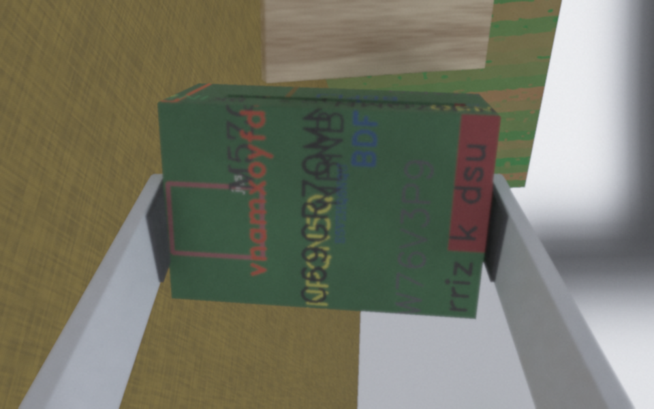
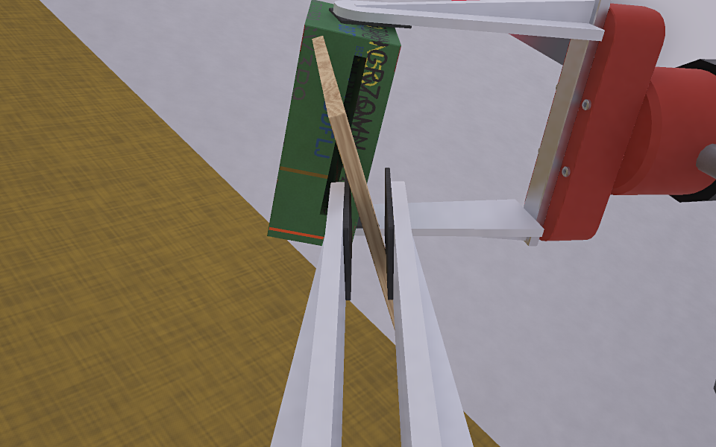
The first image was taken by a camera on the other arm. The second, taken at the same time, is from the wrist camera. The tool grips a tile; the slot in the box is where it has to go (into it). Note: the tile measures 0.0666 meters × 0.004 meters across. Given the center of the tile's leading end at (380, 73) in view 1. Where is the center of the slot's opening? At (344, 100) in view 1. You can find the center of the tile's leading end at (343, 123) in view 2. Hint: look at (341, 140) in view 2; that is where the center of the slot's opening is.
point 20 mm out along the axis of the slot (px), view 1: (346, 25)
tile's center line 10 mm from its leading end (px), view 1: (382, 36)
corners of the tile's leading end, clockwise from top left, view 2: (311, 38), (322, 35), (370, 197), (361, 200)
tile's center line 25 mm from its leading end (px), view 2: (349, 148)
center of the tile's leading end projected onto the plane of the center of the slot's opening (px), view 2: (343, 117)
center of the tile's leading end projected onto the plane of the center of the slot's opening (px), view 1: (378, 100)
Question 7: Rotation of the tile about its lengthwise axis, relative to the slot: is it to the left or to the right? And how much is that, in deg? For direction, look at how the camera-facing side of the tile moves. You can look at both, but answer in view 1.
right, 28°
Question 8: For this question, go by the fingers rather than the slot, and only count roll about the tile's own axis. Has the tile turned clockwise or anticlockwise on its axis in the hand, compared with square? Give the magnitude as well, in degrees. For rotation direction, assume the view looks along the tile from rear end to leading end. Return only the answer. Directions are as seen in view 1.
anticlockwise, 14°
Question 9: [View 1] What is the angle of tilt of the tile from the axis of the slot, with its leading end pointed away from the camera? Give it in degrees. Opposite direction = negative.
5
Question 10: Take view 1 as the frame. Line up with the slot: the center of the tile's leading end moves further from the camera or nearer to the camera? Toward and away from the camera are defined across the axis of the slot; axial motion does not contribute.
nearer
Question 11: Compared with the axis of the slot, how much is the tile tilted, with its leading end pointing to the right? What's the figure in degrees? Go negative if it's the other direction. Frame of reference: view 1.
0
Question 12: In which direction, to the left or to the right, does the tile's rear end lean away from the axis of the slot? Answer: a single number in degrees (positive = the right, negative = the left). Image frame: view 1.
0
